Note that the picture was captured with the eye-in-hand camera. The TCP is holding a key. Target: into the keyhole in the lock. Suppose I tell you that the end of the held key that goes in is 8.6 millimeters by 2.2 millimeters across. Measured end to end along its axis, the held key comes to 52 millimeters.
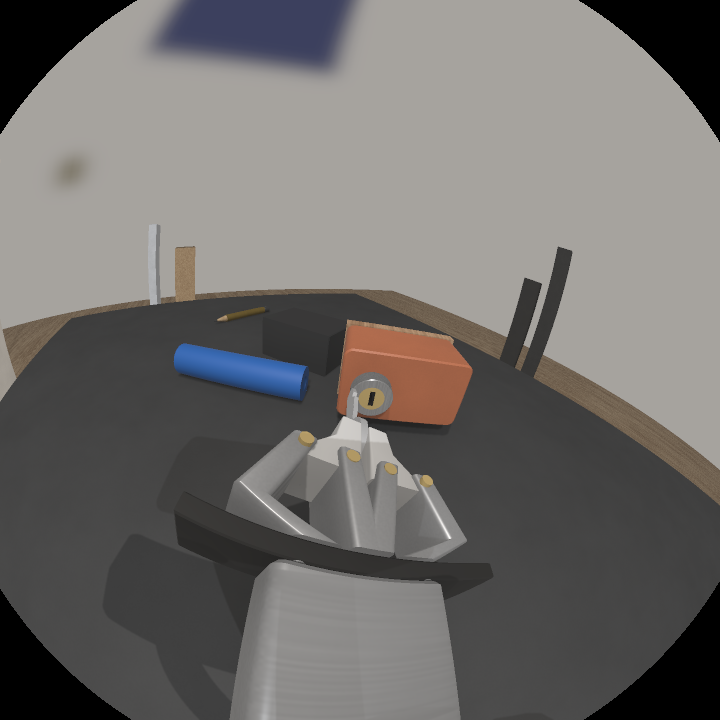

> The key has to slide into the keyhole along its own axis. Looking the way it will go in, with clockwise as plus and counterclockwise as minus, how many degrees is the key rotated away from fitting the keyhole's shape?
+19°

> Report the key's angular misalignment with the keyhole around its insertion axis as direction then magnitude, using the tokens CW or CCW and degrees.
CW 19

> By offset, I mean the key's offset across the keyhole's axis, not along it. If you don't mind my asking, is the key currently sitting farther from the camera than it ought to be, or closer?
closer

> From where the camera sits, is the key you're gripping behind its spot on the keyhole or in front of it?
In front

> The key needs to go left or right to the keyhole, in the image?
Right

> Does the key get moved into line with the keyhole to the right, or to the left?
right
